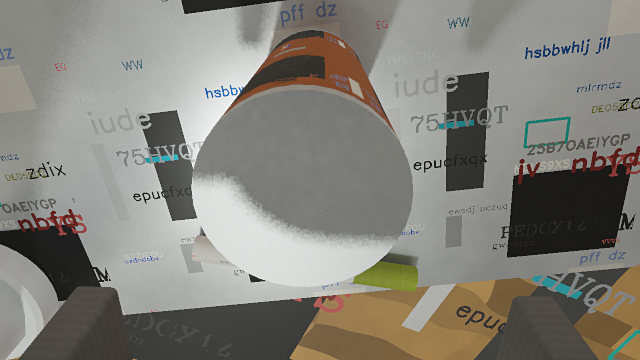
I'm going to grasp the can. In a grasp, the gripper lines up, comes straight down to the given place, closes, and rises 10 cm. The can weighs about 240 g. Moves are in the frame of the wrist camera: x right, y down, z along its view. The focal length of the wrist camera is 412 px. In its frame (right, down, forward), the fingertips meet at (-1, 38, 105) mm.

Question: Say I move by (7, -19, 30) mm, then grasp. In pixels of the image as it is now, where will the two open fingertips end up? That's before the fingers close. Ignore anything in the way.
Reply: (191, 234) and (484, 240)

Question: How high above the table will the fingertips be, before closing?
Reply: 107 mm

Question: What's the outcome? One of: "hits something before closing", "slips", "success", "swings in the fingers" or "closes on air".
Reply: slips

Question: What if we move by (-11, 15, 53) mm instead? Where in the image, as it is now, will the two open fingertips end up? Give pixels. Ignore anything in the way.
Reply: (163, 314) and (413, 319)

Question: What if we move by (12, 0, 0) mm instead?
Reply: (174, 325) and (549, 333)

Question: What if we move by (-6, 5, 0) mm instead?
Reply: (103, 342) and (478, 350)
